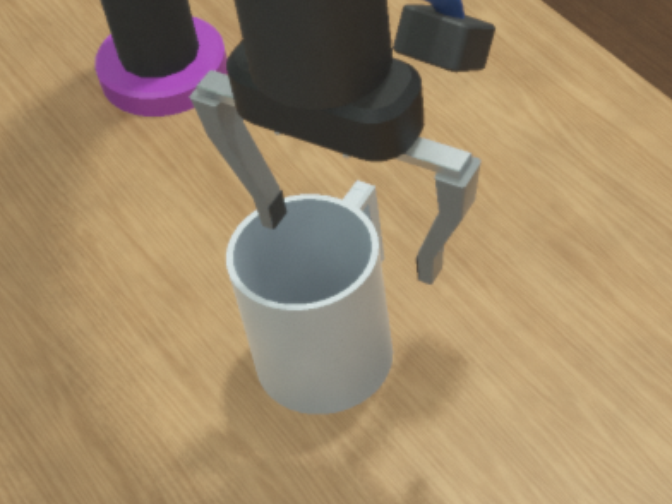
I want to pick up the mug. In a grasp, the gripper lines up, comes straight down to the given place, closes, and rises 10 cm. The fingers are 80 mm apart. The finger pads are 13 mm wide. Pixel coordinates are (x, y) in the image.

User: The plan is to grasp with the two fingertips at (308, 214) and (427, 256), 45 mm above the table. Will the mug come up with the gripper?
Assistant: Yes
